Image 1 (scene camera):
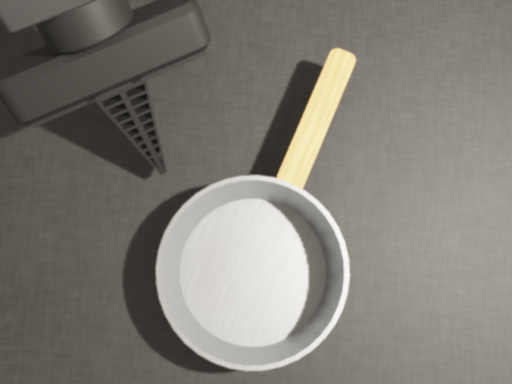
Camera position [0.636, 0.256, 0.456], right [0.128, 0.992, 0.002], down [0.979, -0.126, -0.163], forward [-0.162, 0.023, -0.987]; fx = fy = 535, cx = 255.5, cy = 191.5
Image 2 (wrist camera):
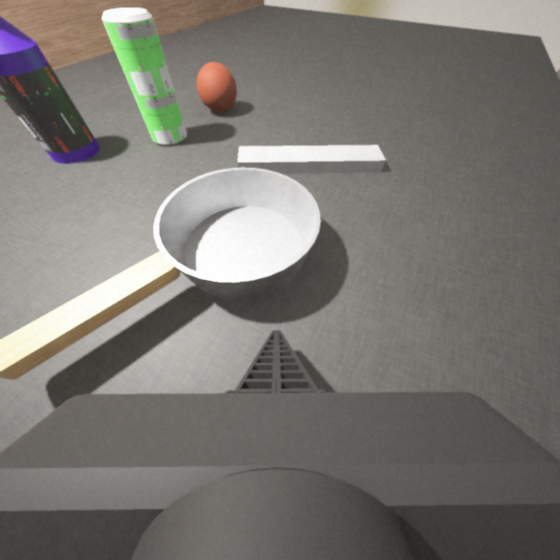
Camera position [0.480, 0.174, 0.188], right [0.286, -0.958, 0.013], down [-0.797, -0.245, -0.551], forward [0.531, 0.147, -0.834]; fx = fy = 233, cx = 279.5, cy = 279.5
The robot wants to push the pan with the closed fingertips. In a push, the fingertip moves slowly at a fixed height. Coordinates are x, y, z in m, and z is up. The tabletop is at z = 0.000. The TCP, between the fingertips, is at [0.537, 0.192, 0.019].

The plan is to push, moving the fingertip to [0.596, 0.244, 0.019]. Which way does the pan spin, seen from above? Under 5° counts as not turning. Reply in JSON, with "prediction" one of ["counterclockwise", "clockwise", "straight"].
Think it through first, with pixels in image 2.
The push goes from [276, 337] to [241, 261].
In image 2, it goes mostly up.
The center of mass is at [235, 240].
The push's line passes through the center of mass.
Pushing up, through the center of mass, slides it with almost no turn.
Answer: {"prediction": "straight"}
